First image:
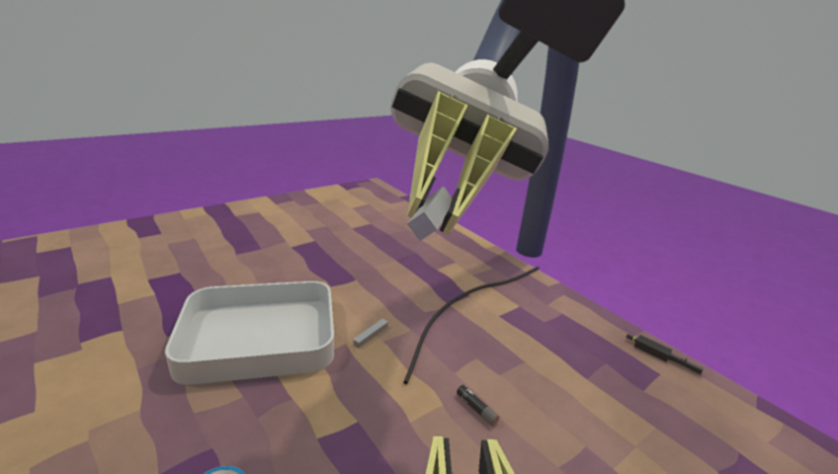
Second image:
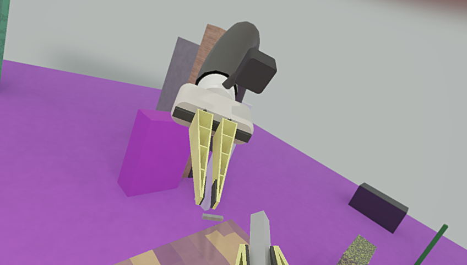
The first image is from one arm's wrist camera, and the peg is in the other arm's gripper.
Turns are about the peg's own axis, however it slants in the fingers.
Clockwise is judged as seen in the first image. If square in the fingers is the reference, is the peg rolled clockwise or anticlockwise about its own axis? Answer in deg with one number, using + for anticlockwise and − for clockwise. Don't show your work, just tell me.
-29

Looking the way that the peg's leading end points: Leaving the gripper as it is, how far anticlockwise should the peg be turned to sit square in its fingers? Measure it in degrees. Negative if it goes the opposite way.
-29

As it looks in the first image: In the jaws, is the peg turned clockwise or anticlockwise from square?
Clockwise
